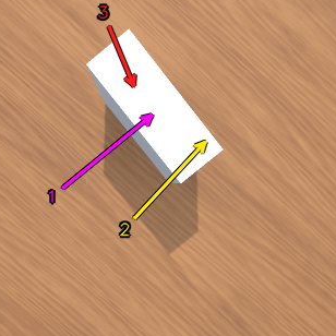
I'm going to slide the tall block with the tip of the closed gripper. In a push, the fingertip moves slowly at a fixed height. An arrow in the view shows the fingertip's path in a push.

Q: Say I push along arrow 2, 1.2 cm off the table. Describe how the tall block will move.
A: It slides, and turns counterclockwise by about 45° (seen from above).
